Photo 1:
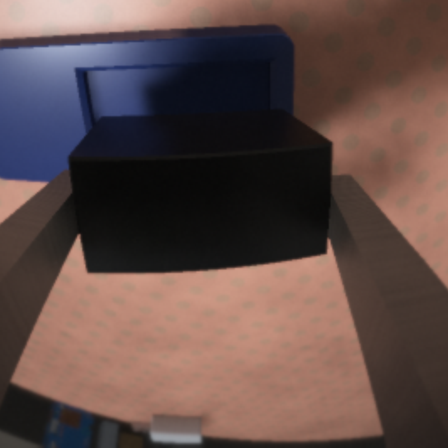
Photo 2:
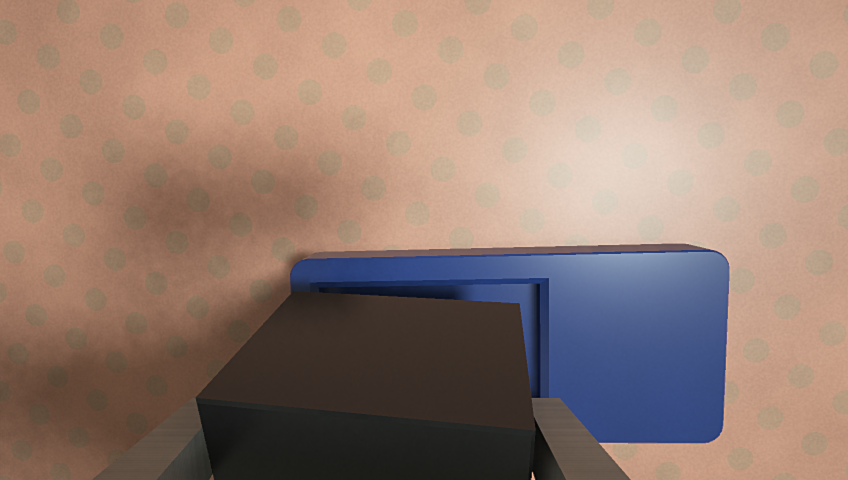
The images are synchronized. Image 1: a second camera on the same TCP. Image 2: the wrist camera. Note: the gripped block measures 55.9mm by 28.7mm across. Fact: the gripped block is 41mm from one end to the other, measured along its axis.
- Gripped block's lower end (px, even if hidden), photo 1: (194, 157)
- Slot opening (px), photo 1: (178, 120)
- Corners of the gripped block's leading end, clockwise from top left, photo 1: (104, 117), (279, 110), (279, 190), (112, 200)
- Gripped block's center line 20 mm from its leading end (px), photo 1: (199, 181)
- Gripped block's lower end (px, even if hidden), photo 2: (404, 346)
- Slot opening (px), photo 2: (429, 349)
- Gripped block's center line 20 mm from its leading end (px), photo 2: (387, 399)
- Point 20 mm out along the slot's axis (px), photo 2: (426, 378)
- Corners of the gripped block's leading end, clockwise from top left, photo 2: (296, 292), (516, 304), (511, 400), (307, 382)
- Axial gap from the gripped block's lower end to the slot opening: 14.6 mm
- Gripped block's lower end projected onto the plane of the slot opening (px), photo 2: (408, 328)
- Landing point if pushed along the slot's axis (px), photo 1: (196, 135)
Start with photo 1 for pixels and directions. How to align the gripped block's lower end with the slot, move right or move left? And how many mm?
6.7 mm left
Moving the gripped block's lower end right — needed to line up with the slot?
No
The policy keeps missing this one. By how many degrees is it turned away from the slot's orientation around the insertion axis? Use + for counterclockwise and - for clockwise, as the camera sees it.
-2°
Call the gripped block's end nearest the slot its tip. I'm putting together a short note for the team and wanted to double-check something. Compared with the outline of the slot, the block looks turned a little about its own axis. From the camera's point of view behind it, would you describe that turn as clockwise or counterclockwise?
Clockwise
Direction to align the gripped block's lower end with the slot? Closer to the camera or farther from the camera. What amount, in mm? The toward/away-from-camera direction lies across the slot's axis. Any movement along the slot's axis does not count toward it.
5.2 mm closer
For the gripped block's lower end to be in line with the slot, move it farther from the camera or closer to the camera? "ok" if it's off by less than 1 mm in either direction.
Closer
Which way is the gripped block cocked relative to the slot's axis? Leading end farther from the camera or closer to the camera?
Farther
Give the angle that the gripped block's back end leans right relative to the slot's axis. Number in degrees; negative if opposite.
+4
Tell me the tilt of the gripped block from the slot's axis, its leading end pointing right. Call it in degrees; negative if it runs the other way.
-4
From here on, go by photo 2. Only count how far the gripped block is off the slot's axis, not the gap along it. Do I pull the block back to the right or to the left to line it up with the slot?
right
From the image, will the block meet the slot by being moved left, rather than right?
No
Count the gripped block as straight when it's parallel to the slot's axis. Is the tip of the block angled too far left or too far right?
Too far right
